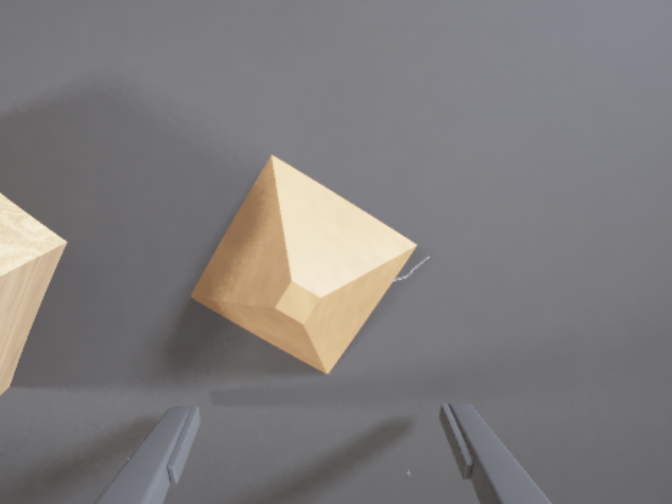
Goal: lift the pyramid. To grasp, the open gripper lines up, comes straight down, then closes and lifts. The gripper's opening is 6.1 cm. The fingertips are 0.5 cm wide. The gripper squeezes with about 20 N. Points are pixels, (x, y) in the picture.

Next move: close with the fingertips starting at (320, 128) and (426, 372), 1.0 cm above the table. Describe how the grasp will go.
It slips out of the fingers as they lift.
